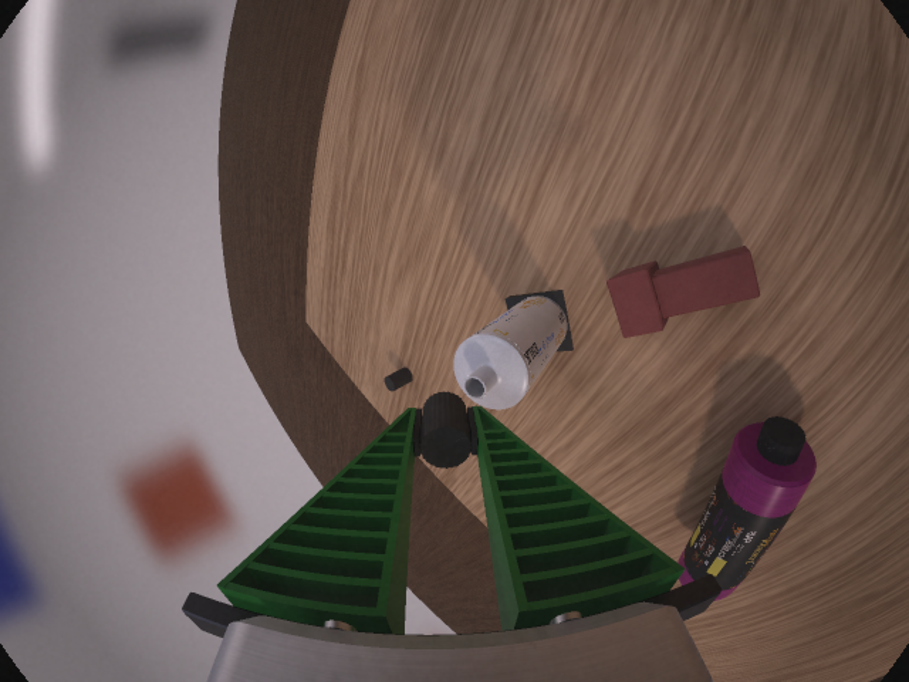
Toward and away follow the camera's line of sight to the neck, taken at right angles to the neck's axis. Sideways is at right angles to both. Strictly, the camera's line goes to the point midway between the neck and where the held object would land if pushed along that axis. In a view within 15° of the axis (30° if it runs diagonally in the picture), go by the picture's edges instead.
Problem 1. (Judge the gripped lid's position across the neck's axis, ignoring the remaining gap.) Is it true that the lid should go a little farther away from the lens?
No

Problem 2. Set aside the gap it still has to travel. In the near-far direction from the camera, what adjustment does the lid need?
Move it nearer the camera.

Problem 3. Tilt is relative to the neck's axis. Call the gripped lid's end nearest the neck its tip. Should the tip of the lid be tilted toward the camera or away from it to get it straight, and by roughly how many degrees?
Toward the camera, 25°

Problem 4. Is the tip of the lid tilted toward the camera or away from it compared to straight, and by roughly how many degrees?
Away from the camera, 25°

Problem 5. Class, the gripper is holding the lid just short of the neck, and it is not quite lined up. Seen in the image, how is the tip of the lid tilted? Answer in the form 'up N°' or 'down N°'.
up 22°

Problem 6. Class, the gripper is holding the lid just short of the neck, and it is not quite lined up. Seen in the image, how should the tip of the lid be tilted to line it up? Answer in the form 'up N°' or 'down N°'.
down 22°
